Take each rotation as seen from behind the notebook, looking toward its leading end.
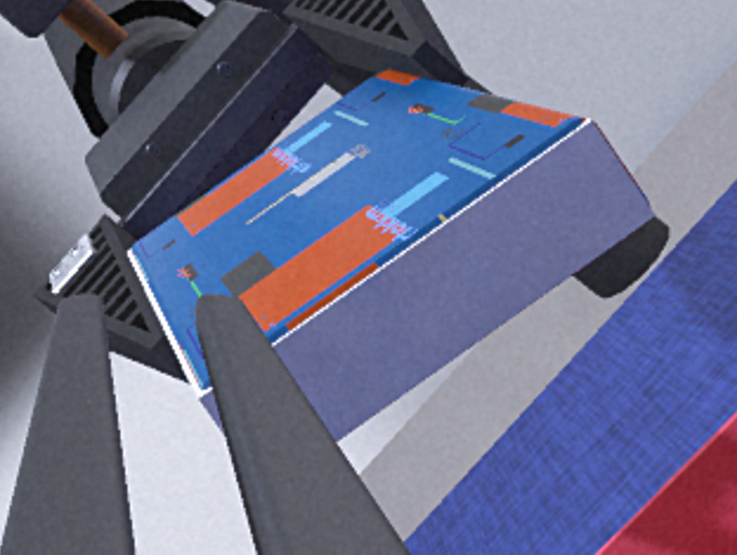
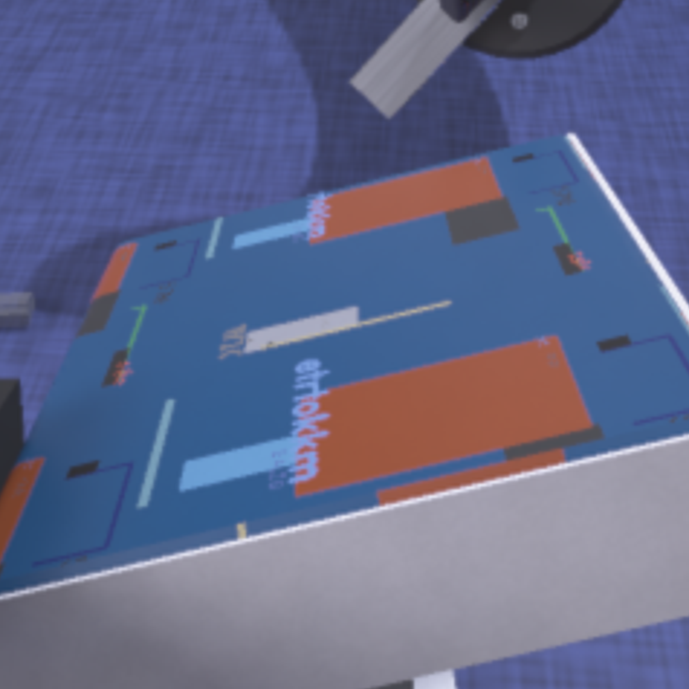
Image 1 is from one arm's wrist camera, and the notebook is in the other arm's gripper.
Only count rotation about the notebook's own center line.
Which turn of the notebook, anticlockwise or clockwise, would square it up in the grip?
clockwise

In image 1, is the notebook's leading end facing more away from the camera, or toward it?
toward
